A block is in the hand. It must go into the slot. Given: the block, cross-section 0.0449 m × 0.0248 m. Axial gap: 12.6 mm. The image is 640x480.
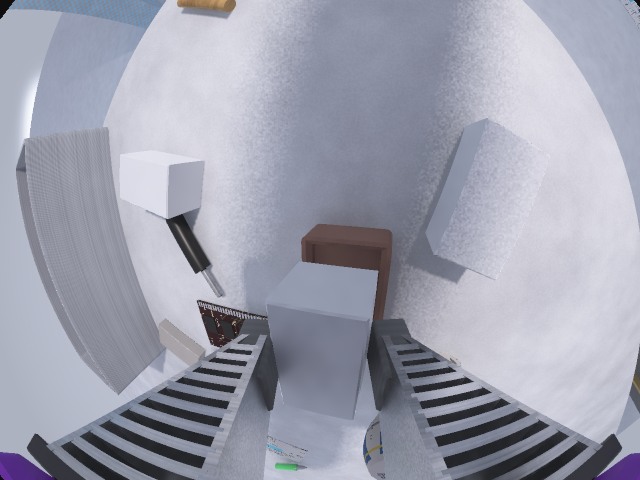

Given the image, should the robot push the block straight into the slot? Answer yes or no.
Yes. It's lined up and straight, so slide it straight in.

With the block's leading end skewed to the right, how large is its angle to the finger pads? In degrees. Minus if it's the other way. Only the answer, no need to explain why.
16

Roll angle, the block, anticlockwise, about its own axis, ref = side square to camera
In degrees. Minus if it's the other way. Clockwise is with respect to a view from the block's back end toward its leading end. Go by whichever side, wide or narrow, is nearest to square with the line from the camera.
15
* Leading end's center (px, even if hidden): [336, 322]
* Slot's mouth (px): [342, 303]
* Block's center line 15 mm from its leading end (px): [324, 352]
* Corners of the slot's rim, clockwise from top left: [310, 245], [381, 252], [369, 349], [313, 339]
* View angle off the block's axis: 41°
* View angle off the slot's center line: 36°
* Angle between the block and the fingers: 16°
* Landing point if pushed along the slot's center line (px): [343, 303]
